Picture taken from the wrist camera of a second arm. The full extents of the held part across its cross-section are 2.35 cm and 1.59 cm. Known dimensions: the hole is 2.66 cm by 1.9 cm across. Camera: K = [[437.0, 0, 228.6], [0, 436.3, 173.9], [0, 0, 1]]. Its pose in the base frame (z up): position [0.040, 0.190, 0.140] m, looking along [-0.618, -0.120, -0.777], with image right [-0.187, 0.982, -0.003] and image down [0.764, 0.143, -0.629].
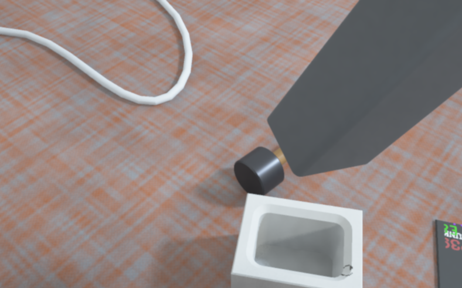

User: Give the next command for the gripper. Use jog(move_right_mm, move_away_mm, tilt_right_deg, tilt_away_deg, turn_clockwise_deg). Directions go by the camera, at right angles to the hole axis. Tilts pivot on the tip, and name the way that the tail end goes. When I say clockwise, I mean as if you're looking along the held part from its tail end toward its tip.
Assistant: jog(1.2, -1.4, -24, -1, 36)

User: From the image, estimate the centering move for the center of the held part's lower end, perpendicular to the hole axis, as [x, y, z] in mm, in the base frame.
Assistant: [1.5, 1.1, 0.0]

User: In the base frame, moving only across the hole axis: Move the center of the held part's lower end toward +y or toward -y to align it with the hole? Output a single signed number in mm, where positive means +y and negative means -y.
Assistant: 1.1

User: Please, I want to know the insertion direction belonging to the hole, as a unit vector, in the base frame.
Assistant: [0.00, 0.00, -1.00]

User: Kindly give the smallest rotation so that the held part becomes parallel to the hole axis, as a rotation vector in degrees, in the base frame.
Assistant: [24, -1, 0]

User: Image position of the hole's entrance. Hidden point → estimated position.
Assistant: x=300, y=240

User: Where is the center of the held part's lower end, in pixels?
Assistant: x=318, y=142

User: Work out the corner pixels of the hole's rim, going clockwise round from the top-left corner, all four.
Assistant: x=260, y=207, x=345, y=220, x=344, y=276, x=251, y=260

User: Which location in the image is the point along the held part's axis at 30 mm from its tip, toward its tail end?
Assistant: x=412, y=47

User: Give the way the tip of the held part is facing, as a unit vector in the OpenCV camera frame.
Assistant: [-0.40, 0.50, 0.77]

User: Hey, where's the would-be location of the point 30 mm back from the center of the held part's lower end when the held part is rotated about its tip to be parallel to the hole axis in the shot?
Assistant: x=344, y=24

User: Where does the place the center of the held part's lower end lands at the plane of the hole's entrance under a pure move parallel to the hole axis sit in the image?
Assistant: x=297, y=235
